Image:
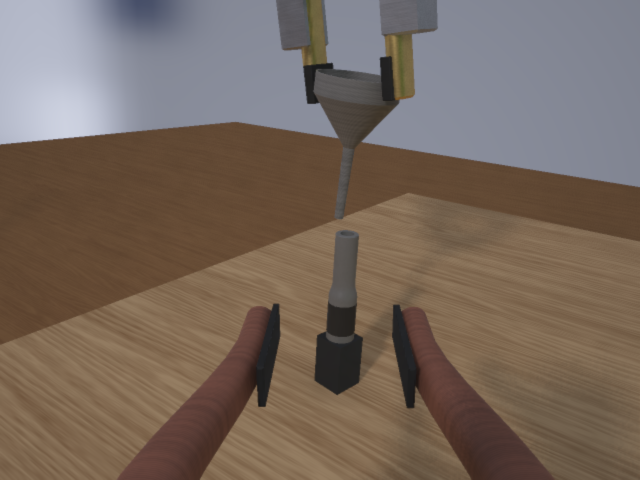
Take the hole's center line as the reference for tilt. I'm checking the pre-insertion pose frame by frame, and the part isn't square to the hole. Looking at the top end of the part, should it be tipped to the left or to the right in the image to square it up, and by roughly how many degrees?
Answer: To the left, about 4°
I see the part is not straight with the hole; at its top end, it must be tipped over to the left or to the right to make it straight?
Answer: It must be tipped to the left.
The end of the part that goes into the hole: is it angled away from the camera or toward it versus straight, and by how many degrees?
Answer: Away from the camera, 3°
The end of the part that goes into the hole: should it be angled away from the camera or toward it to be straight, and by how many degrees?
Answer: Toward the camera, 3°
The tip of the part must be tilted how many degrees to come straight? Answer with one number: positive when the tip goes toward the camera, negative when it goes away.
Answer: +3°
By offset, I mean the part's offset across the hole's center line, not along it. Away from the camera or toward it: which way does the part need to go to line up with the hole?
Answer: toward
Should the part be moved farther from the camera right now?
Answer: No
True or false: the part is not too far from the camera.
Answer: False
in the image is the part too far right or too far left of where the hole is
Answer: too far left
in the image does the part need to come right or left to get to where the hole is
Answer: right
